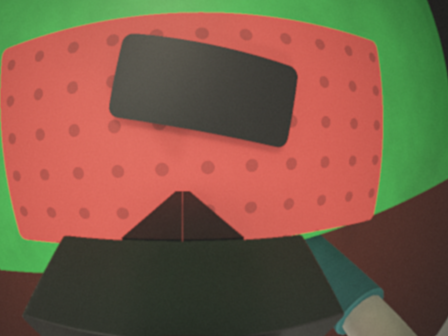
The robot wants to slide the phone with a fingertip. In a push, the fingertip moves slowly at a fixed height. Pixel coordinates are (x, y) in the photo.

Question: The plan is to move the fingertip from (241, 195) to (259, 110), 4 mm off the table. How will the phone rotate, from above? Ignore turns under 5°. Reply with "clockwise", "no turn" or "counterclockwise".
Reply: counterclockwise
